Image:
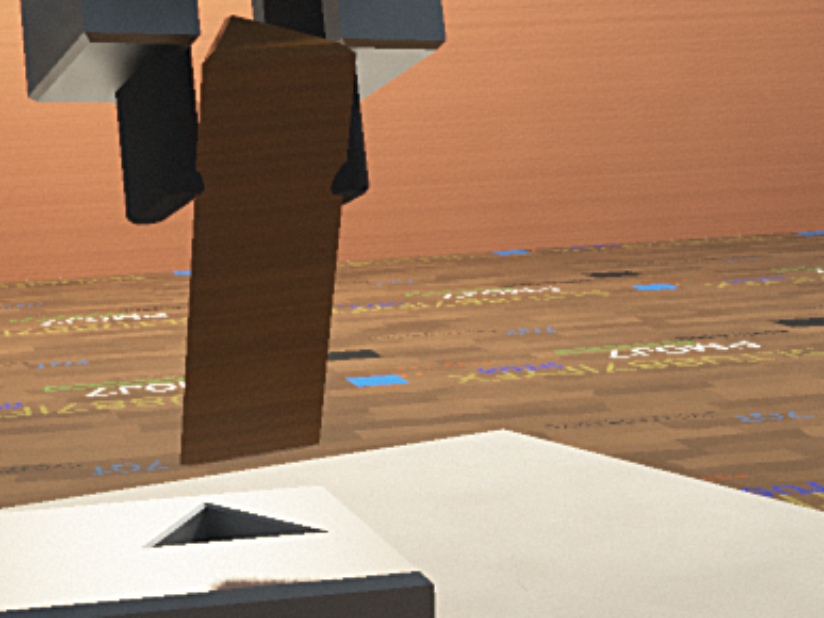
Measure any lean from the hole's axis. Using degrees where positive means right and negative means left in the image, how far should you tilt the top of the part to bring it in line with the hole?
-6°
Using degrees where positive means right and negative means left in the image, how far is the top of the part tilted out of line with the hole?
6°
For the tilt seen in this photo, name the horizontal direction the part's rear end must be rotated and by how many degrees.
Left, 6°
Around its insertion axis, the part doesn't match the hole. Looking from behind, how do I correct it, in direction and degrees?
Clockwise by 11°
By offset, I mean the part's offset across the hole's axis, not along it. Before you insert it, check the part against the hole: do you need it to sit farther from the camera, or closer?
Farther
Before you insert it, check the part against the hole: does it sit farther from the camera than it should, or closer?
Closer
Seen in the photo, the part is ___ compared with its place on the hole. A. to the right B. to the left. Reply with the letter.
A
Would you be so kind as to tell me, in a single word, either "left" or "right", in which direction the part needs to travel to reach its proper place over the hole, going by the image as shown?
left
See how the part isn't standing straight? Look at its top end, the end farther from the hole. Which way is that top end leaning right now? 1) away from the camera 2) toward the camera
2
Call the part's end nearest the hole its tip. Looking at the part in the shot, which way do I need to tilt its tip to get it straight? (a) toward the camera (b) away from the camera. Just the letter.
a
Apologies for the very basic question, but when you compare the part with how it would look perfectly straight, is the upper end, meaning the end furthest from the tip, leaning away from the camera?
No
